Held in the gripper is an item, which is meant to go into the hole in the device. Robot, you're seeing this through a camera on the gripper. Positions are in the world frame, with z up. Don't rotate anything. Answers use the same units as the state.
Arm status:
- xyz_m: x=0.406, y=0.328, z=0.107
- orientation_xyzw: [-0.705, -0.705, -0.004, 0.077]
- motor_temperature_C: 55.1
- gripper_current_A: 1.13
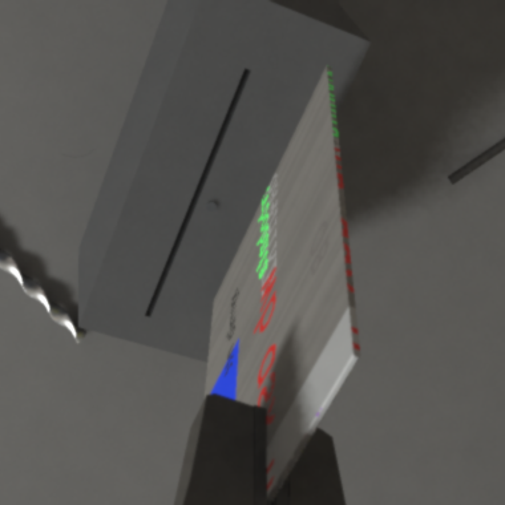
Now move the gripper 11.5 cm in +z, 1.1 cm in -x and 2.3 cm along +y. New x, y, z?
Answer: x=0.395, y=0.351, z=0.222
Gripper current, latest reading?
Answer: 1.13 A
